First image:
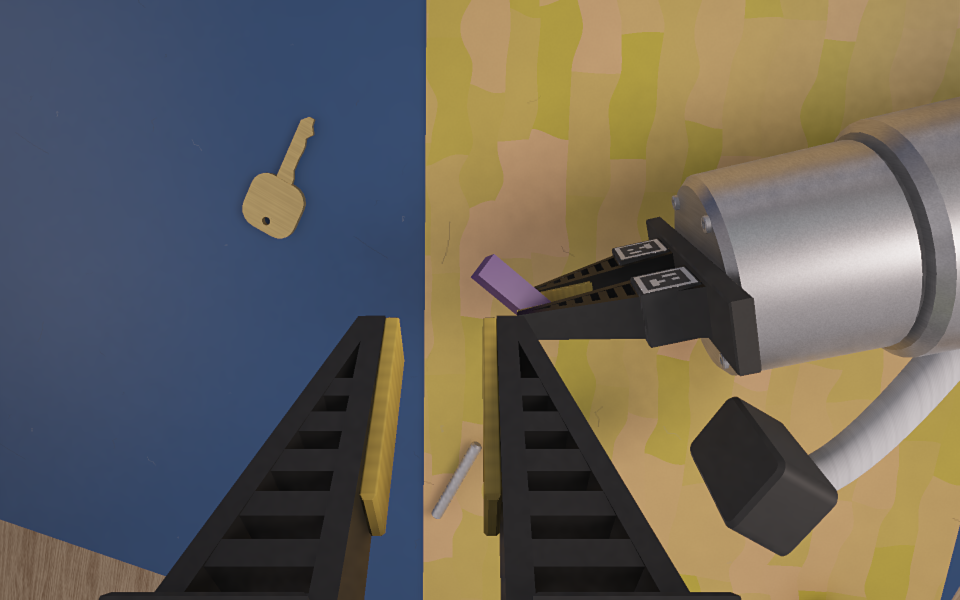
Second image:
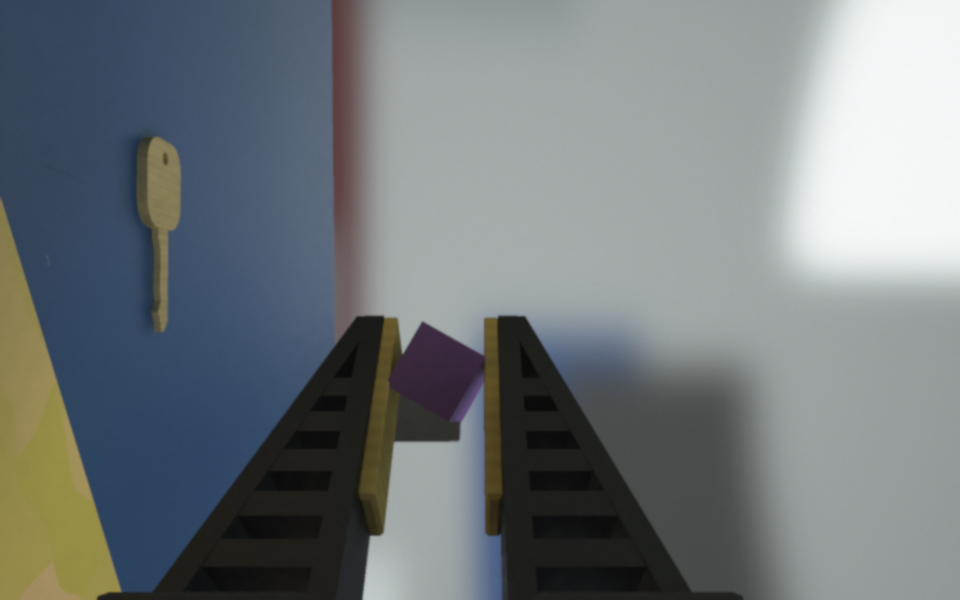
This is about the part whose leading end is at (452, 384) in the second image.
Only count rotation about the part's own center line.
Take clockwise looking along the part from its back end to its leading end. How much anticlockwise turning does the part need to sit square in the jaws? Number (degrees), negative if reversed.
29.5

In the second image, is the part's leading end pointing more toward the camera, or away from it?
Away

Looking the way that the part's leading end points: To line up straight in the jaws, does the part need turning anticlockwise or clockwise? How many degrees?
29.5° anticlockwise

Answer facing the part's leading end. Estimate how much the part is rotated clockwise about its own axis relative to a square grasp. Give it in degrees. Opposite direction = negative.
-29.5
